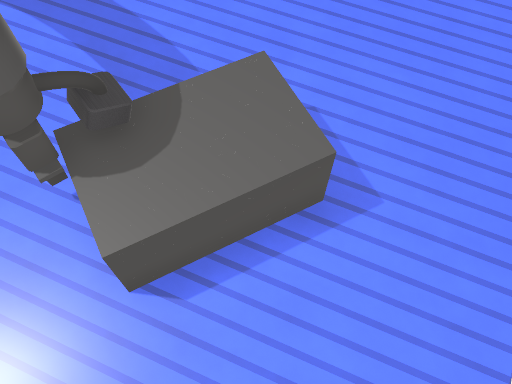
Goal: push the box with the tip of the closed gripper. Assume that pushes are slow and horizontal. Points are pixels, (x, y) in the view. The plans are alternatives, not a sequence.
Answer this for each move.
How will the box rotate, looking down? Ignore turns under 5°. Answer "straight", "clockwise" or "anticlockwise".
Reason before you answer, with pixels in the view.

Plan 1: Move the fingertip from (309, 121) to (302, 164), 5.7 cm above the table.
Center of mass: (198, 168)
Looking along the push, its line passes 9.7 cm left of the center of mass.
Pushing on the left turns it clockwise.
Answer: clockwise

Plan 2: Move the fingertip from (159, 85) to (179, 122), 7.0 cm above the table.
Center of mass: (198, 168)
Looking along the push, its line passes 0.1 cm left of the center of mass.
That leaves almost no lever to turn it.
Answer: straight

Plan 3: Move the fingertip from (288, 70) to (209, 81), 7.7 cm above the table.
Center of mass: (198, 168)
Looking along the push, its line passes 7.8 cm right of the center of mass.
Pushing on the right turns it counterclockwise.
Answer: anticlockwise

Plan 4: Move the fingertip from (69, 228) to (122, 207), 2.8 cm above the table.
Center of mass: (198, 168)
The line of the push goes through the center of mass.
That leaves almost no lever to turn it.
Answer: straight
